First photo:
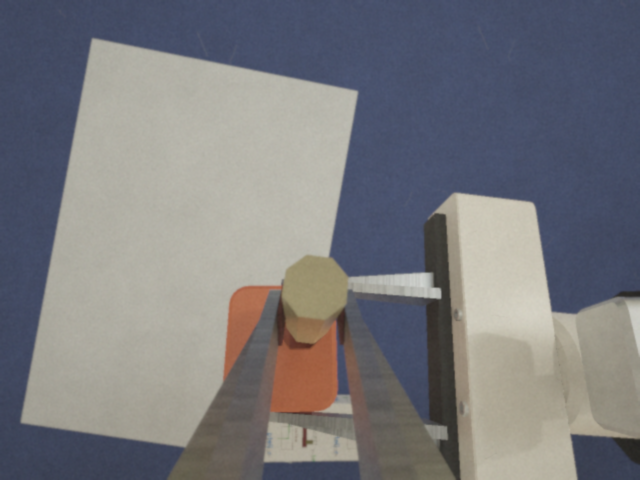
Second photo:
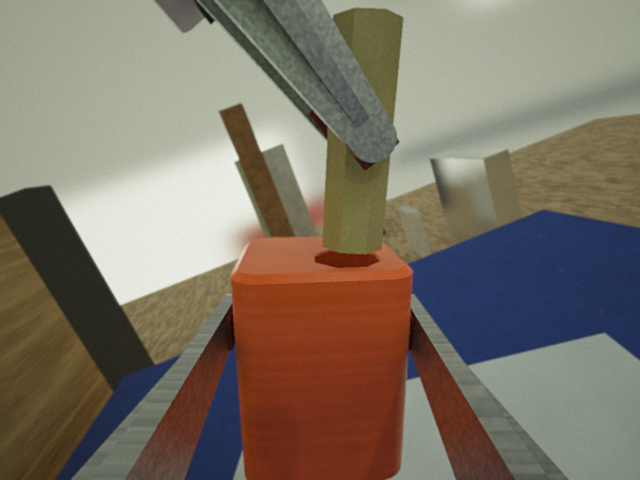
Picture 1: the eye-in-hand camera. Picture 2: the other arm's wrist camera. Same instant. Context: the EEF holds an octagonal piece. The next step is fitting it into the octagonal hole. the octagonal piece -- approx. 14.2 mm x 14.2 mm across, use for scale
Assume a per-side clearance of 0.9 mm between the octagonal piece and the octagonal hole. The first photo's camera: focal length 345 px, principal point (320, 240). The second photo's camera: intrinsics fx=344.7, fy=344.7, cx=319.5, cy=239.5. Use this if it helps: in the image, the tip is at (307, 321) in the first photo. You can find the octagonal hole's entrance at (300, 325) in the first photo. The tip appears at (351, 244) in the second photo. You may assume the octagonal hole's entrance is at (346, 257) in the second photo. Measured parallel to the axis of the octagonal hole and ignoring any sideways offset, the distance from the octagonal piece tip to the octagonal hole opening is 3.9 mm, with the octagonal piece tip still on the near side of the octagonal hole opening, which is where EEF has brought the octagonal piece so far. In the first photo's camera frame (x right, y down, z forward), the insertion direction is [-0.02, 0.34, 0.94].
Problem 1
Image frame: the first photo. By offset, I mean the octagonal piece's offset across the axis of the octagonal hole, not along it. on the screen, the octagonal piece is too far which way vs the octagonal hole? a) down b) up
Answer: b
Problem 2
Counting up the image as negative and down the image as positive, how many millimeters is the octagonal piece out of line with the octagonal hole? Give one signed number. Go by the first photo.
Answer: -0.8 mm
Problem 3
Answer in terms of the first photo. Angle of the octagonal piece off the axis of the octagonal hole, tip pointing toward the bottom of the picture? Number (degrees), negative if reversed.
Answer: 3
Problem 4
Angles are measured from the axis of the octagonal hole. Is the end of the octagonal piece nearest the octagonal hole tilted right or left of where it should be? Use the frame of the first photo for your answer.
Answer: left
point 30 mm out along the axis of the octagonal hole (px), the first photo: (297, 313)
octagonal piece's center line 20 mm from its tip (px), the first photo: (310, 310)
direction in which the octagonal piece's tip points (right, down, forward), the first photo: [-0.07, 0.38, 0.92]
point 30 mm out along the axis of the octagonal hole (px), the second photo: (347, 135)
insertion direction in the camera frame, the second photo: [0.01, 0.97, 0.23]
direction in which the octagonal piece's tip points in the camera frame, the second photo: [-0.04, 0.96, 0.27]
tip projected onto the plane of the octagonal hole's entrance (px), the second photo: (351, 260)
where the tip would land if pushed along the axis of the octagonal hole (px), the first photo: (307, 323)
